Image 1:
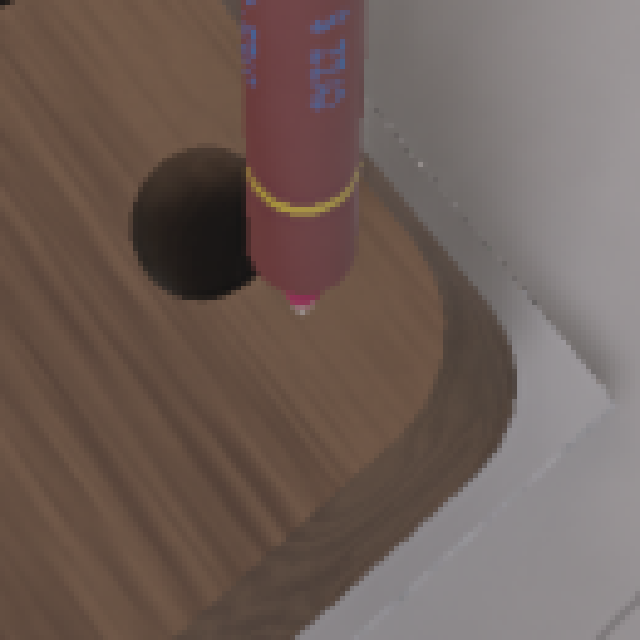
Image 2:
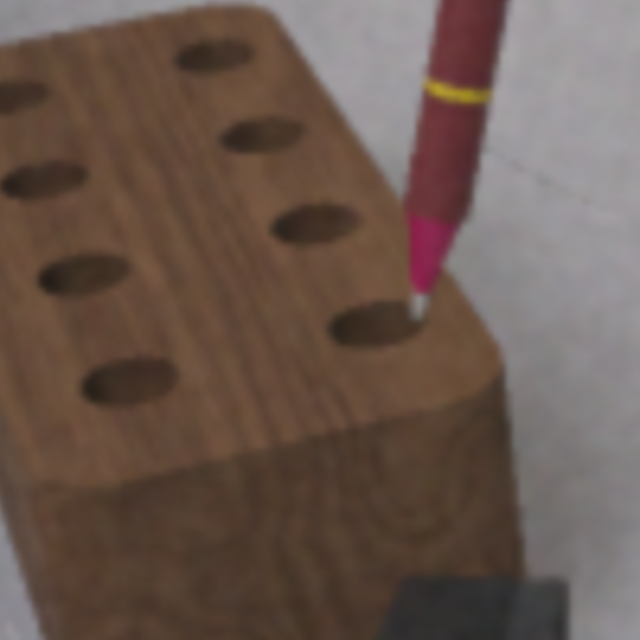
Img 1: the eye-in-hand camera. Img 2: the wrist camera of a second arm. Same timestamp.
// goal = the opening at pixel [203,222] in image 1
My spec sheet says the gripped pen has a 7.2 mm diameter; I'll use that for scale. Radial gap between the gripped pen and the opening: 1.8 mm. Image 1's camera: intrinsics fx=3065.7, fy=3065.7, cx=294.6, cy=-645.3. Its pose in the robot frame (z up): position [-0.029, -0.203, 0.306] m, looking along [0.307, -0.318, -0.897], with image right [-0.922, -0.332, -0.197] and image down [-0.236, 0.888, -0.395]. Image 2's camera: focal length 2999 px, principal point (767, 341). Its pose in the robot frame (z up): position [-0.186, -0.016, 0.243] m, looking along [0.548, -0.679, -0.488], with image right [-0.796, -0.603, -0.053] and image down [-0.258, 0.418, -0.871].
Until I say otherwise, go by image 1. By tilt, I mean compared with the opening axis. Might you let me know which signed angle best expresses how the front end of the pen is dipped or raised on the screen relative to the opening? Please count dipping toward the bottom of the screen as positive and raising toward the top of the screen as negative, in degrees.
+14°
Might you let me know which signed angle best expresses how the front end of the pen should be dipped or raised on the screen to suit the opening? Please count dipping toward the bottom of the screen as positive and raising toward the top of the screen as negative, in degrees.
-14°
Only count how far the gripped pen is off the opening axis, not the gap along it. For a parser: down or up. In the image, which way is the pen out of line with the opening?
down
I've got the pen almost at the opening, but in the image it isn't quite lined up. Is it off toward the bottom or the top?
bottom
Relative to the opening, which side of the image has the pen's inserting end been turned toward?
Left
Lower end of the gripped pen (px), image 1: (302, 309)
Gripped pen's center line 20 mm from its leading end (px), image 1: (303, 193)
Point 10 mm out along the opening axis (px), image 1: (171, 202)
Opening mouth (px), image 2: (377, 324)
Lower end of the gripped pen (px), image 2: (417, 317)
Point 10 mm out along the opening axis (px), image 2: (366, 244)
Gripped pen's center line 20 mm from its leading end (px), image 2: (449, 139)
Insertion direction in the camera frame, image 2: [0.05, 0.87, 0.49]
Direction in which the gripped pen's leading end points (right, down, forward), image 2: [-0.20, 0.93, 0.32]
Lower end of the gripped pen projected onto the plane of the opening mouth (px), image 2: (422, 362)
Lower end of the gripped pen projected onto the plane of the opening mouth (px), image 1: (317, 318)
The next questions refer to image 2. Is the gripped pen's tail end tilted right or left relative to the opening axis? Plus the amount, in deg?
16 deg right
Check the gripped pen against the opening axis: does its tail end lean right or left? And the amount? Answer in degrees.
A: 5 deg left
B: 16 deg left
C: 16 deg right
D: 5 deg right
C
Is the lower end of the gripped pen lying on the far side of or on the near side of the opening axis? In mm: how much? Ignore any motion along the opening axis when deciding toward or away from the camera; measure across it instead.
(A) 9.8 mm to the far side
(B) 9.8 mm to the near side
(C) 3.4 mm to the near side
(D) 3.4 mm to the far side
B
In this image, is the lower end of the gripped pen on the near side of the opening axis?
Yes
